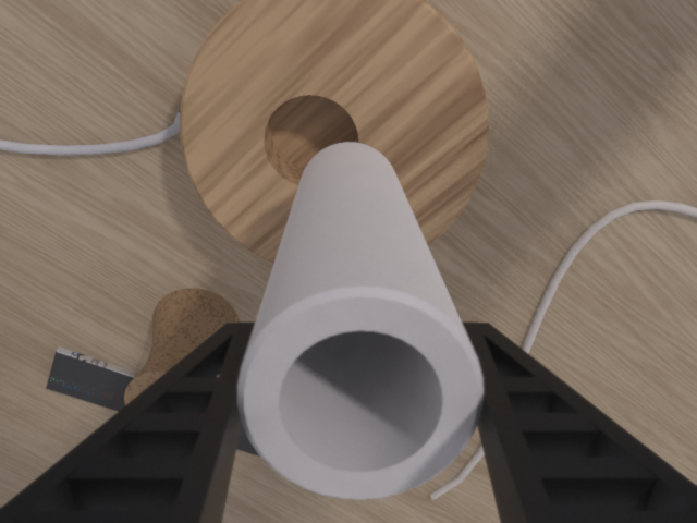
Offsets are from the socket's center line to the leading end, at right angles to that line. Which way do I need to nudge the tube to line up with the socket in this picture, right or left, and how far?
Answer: Left, 15 mm
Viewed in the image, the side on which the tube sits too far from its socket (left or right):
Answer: Right
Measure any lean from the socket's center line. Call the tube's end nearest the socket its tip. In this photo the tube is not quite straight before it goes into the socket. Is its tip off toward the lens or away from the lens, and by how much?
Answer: Away from the lens, 9°
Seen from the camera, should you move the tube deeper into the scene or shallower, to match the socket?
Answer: Shallower
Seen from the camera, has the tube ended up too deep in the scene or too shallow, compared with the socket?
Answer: Too deep
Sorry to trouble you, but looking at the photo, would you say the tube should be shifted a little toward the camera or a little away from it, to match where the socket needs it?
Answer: toward
